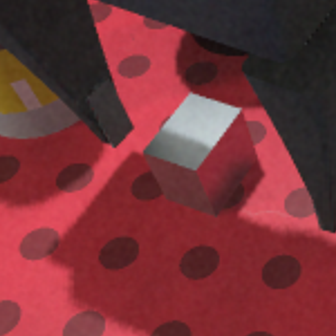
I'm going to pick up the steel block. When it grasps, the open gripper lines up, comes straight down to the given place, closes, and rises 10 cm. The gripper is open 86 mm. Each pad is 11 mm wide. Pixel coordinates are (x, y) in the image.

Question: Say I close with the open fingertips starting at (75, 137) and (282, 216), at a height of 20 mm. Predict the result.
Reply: It's held firmly, and lifts cleanly.
